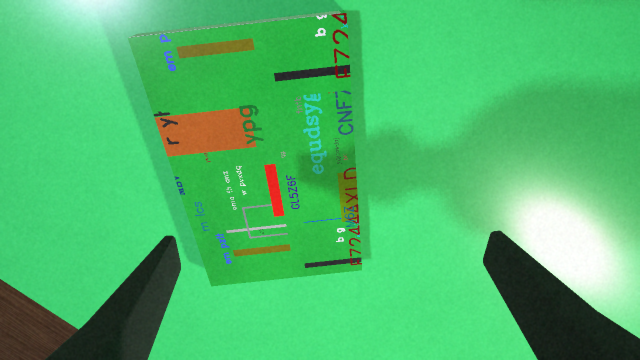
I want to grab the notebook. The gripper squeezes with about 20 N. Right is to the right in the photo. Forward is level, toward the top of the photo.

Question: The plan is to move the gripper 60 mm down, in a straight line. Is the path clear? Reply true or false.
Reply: true
